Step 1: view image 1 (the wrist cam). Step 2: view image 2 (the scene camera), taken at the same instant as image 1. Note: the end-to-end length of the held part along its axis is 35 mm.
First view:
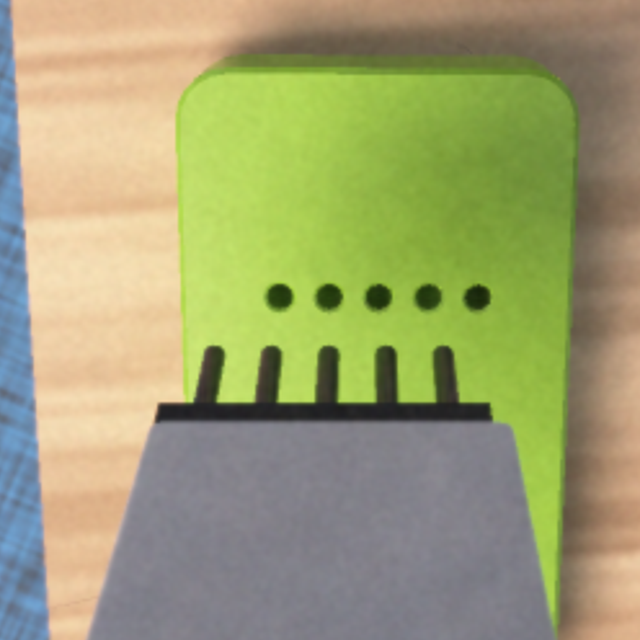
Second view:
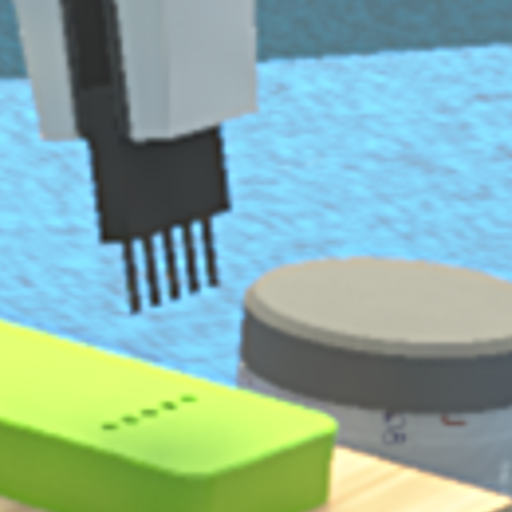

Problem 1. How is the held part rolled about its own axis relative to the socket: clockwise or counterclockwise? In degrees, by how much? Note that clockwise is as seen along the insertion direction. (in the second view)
Counterclockwise, 0.2°
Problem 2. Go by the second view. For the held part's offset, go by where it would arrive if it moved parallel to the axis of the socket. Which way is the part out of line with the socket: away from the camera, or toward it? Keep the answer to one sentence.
It is out of line away from the camera.
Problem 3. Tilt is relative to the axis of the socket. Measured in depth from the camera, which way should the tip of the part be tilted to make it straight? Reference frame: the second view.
Away from the camera
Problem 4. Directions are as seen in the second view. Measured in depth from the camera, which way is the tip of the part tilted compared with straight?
Toward the camera
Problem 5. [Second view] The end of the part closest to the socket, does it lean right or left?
It leans right.
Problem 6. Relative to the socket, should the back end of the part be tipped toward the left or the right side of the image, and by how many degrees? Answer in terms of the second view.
Toward the right side, 11.1 degrees
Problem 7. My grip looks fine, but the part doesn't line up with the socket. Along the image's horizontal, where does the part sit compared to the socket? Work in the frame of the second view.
To the right of it.
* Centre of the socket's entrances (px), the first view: (379, 297)
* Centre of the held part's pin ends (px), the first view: (328, 354)
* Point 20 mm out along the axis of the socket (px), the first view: (380, 364)
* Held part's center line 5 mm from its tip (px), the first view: (327, 386)
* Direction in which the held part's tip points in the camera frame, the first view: [0.00, -0.45, 0.89]
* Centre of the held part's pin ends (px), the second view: (175, 299)
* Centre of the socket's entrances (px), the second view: (149, 412)
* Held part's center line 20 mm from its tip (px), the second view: (159, 172)
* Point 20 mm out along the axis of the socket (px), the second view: (159, 289)
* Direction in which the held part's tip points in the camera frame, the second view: [0.14, 0.98, 0.16]
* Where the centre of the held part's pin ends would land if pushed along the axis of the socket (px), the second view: (167, 406)
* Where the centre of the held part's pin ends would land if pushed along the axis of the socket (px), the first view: (334, 297)
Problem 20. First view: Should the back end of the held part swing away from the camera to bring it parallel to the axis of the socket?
No
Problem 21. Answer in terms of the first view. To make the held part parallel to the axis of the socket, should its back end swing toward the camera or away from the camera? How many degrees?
Toward, 13.3°
